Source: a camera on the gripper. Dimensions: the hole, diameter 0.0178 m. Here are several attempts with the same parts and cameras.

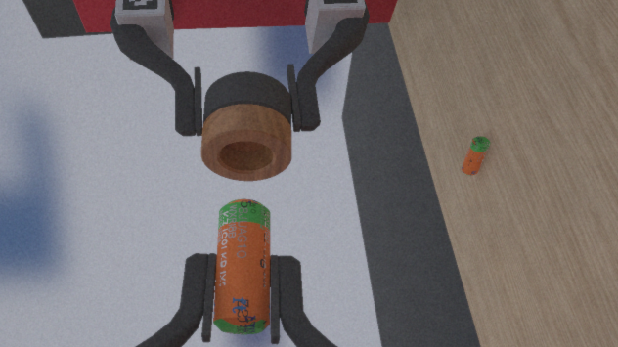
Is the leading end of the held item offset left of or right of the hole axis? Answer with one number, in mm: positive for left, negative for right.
0.0
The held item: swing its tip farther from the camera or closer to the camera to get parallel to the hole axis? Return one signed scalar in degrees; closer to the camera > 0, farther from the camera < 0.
0
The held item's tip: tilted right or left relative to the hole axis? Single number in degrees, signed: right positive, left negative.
0
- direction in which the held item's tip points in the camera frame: [0.02, -0.93, 0.38]
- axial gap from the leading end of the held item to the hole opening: 18.3 mm

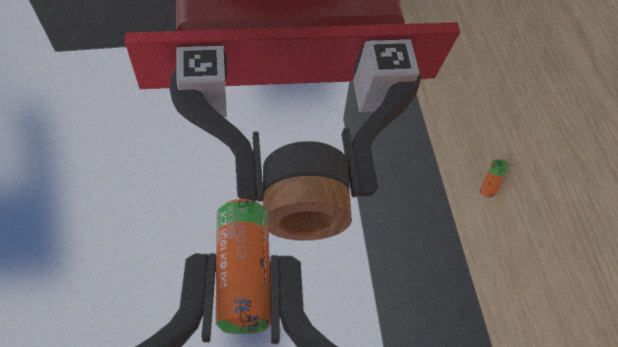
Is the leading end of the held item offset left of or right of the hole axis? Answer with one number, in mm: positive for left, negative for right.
21.0
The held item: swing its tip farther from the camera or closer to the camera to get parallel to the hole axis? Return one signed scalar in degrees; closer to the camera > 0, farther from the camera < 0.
-1
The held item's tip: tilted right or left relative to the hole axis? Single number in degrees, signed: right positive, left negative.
-2
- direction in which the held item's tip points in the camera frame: [-0.02, -0.93, 0.37]
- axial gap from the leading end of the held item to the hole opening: 0.4 mm

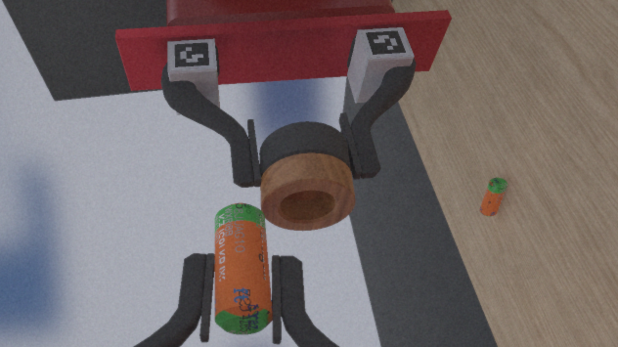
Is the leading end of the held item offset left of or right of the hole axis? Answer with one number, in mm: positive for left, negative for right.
21.9
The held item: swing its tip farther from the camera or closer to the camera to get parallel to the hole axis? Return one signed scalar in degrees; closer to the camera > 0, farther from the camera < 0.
6
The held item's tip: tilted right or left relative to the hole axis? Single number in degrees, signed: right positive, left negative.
-2
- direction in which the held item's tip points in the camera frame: [-0.05, -0.82, 0.57]
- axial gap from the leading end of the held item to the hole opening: 1.5 mm

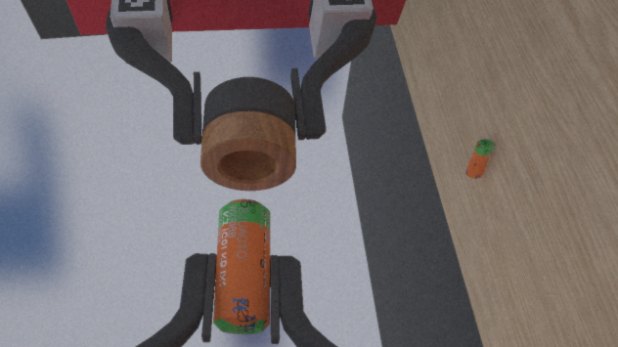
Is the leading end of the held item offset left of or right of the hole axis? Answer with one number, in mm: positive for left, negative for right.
0.7
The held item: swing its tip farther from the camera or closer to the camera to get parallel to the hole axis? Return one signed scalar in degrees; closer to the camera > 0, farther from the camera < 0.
0
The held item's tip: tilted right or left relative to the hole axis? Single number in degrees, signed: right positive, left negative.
0
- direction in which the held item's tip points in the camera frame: [0.02, -0.93, 0.38]
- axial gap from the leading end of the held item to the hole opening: 11.4 mm

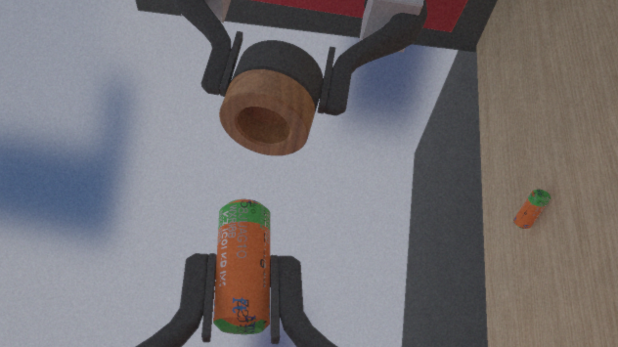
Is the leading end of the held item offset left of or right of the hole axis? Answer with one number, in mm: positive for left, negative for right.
-2.9
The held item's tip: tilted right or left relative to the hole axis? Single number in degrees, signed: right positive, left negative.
-15
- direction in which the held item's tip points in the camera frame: [0.02, -0.93, 0.38]
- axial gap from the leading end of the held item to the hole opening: 26.9 mm

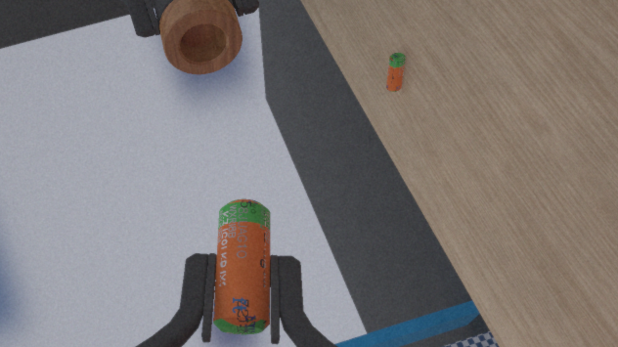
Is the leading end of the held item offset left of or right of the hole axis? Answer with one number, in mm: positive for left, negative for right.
0.7
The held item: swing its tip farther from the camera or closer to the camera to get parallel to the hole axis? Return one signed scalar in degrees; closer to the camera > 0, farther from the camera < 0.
2
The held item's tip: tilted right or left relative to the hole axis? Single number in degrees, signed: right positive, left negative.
15
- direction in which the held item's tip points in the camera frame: [0.02, -0.93, 0.38]
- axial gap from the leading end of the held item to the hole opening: 70.9 mm
